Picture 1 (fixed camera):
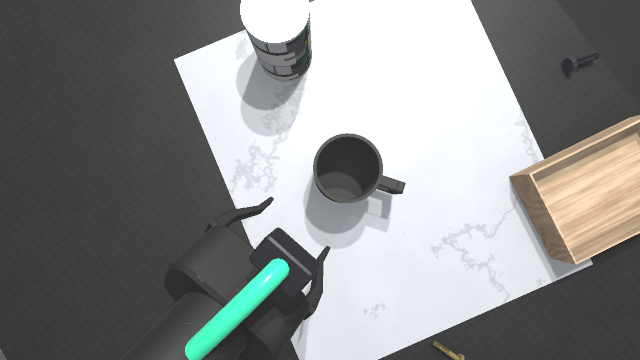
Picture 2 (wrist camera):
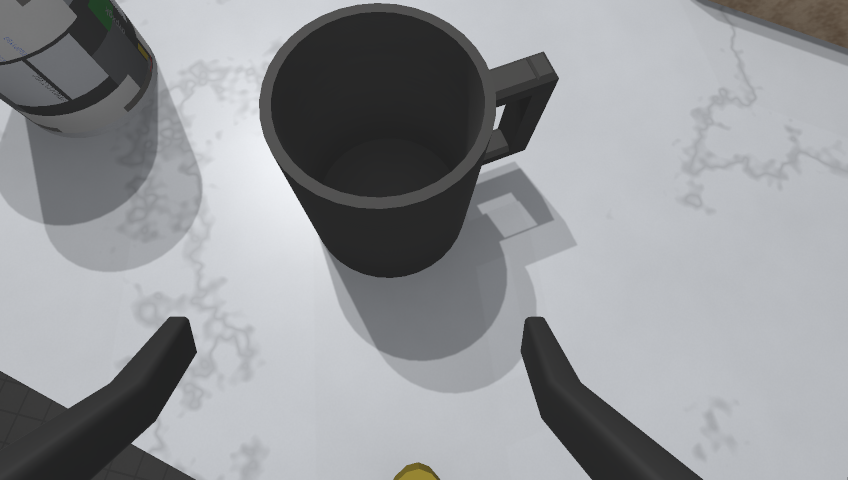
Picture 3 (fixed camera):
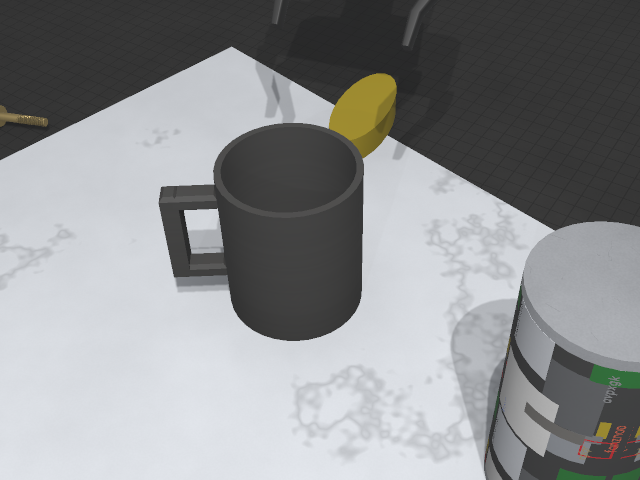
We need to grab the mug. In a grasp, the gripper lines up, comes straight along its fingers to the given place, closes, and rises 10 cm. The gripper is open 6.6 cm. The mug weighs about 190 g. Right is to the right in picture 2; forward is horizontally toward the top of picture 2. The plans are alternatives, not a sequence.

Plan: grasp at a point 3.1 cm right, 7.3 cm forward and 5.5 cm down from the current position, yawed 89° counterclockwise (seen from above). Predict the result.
It's held firmly, and lifts cleanly.

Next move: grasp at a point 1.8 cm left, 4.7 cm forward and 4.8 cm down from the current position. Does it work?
No

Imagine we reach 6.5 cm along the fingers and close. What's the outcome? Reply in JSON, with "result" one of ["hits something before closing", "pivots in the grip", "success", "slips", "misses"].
{"result": "slips"}
